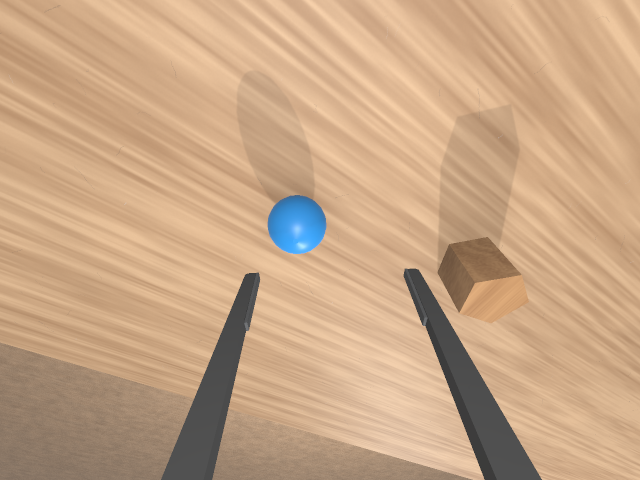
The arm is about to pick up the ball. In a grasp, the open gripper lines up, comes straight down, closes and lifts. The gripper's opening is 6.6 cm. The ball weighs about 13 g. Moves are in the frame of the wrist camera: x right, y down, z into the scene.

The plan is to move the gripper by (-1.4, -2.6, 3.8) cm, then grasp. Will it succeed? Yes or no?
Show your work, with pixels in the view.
Open fingertips: (248, 224) and (361, 221)
Their height above the table: 1.6 cm
Way in: clear.
The fingers overlap it by 1.9 cm from their tips.
Width at the pads: 3.4 cm
Once gripped, the pads press on it head-on.
Weight: about 13 g
Center of mass: (297, 224), 0.1 cm horizontally from the middle of where it's gripped
The pads can hold that.
Answer: Yes

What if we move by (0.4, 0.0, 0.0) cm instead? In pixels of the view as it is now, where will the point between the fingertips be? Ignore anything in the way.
(341, 273)

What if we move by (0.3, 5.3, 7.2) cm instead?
(332, 337)
